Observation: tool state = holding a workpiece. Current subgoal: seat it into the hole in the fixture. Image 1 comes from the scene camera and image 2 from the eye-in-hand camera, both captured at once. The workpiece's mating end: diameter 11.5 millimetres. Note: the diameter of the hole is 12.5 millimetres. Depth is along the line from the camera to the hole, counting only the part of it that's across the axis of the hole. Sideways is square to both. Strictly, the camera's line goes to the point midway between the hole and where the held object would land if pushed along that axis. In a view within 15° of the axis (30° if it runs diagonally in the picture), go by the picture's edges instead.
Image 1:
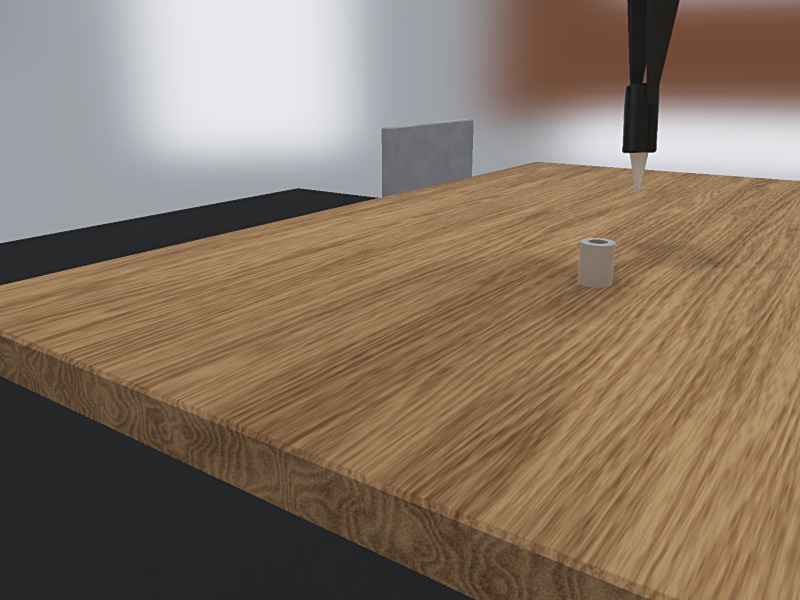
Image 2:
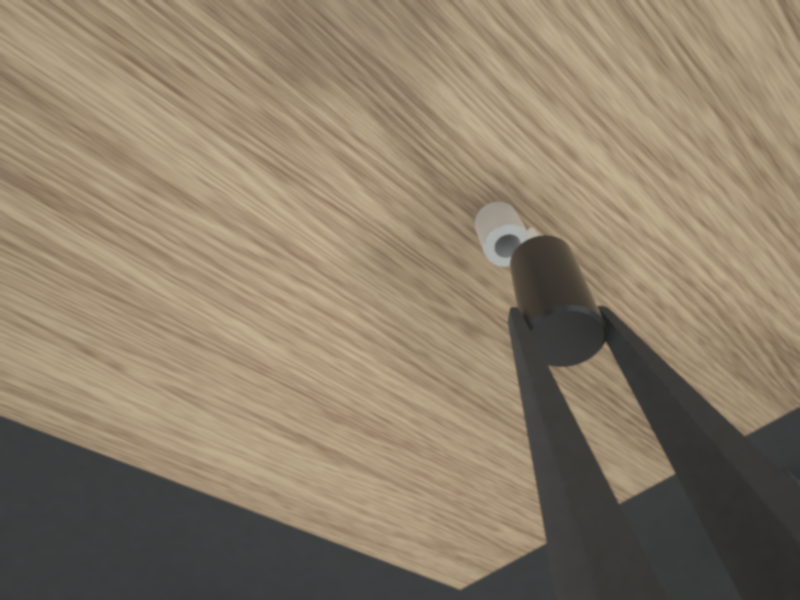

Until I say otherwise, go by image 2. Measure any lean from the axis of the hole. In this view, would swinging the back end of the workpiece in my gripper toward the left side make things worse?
Yes

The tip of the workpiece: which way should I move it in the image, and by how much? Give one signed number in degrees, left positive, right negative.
6°

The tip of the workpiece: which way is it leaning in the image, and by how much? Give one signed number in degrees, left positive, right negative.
-6°

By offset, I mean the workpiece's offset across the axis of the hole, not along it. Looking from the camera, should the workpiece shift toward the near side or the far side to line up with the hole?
Far side

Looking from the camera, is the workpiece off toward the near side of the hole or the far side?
Near side

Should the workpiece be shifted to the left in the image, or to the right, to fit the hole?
It should be shifted to the left.

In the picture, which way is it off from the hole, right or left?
right
